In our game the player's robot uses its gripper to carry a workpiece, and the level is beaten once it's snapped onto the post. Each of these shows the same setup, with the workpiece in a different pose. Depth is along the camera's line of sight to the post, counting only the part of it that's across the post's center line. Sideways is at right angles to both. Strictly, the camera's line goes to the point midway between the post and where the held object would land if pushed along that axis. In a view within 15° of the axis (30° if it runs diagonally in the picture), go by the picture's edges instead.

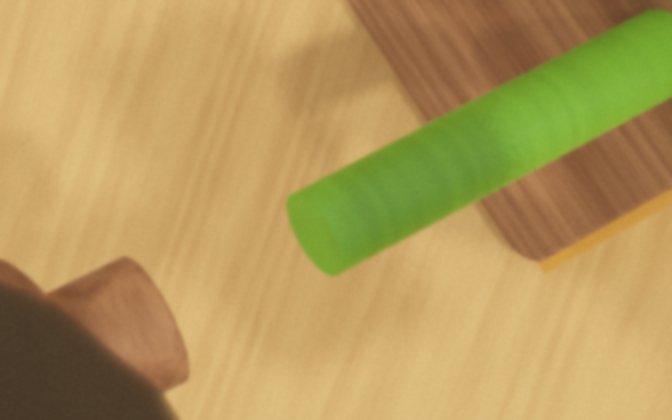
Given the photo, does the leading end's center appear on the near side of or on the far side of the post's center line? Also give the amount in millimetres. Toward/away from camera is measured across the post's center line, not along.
0.0 mm

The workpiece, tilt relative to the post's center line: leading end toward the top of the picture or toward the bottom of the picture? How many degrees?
Down, 1°

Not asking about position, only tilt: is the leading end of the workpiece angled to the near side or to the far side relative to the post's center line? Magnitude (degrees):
0°
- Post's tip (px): [313, 235]
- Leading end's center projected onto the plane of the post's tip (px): [313, 235]
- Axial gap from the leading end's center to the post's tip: 20.7 mm

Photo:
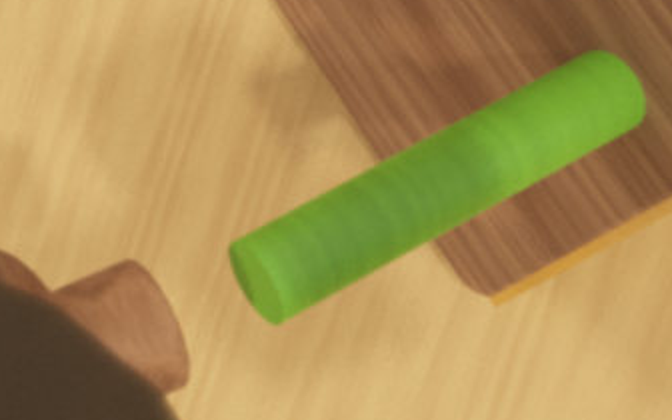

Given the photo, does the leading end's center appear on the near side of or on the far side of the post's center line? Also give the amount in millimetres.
Far side, 0.5 mm

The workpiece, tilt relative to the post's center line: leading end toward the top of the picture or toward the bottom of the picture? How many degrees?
Down, 4°
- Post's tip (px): [255, 283]
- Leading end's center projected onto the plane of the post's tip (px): [247, 272]
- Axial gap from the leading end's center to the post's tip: 12.0 mm

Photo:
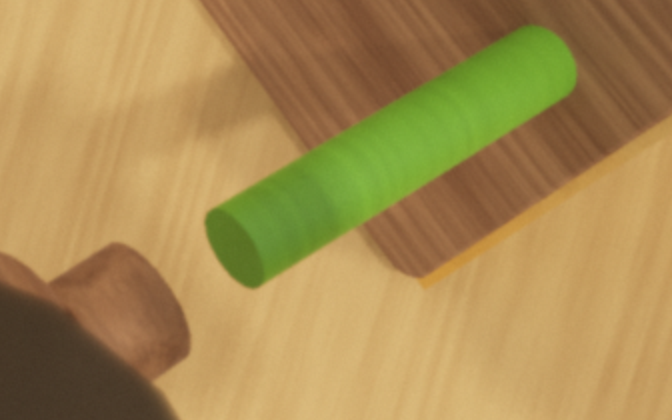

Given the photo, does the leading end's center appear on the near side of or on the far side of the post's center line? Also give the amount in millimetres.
Near side, 0.2 mm

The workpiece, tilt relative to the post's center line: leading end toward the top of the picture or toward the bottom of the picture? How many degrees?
Up, 2°
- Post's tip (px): [233, 249]
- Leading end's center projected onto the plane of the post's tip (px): [233, 248]
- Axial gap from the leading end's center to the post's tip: 12.3 mm

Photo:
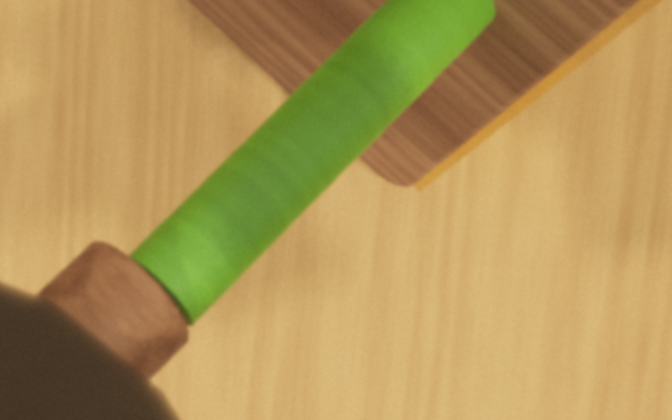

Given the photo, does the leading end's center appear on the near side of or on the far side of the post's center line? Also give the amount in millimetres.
Near side, 0.6 mm

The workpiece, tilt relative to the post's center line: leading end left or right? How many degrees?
Right, 1°

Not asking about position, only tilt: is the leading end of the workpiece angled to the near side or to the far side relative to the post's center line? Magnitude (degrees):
Far side, 4°
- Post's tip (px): [158, 291]
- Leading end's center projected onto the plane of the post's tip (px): [149, 281]
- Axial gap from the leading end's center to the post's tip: 1.5 mm

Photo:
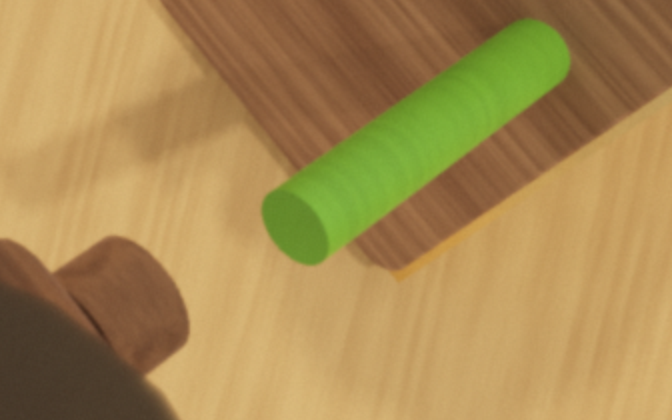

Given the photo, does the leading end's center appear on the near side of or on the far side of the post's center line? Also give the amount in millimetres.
Far side, 0.1 mm

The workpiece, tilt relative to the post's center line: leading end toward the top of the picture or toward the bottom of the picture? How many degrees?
Up, 1°

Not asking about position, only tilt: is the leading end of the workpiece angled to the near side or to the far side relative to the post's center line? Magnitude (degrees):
Near side, 1°
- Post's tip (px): [294, 228]
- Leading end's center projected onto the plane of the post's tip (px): [273, 200]
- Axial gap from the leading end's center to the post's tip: 22.2 mm

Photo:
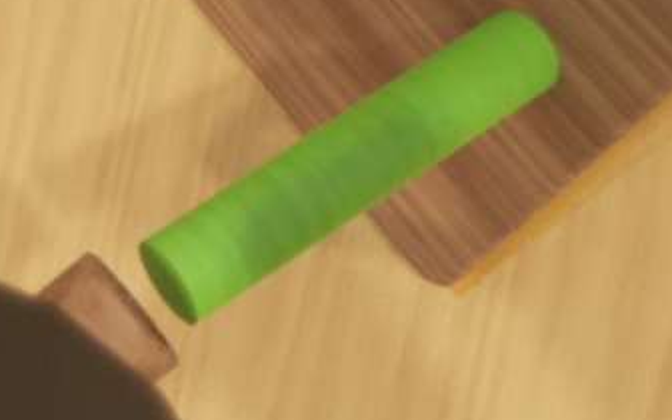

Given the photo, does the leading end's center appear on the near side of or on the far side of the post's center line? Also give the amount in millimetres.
Near side, 0.1 mm

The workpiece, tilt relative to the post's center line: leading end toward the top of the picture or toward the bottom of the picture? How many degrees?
Up, 6°

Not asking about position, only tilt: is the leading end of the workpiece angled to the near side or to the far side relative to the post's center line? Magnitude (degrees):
Near side, 19°
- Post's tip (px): [167, 283]
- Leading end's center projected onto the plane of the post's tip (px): [167, 283]
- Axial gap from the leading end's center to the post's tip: 4.4 mm

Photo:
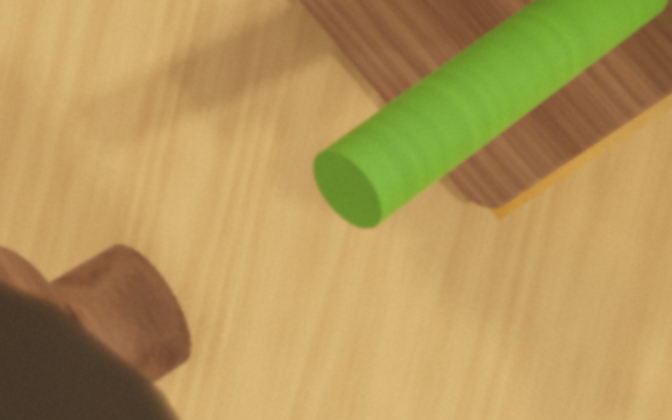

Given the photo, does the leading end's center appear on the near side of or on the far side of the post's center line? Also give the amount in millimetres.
Far side, 5.4 mm

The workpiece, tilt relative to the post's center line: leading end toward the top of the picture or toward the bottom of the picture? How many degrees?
Down, 4°
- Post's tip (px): [346, 190]
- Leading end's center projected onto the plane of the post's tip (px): [313, 185]
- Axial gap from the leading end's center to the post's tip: 25.4 mm

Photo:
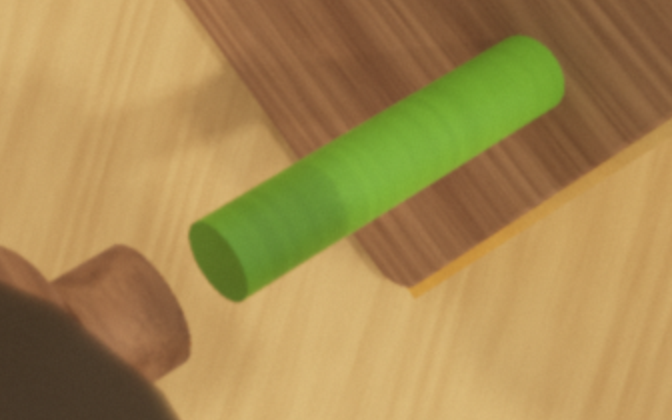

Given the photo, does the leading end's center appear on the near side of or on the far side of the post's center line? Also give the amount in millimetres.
0.0 mm

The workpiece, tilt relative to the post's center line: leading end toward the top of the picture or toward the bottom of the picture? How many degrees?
0°

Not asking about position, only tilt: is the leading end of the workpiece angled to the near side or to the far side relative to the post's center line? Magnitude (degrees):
0°
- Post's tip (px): [217, 262]
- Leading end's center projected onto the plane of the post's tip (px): [217, 262]
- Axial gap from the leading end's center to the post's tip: 9.6 mm
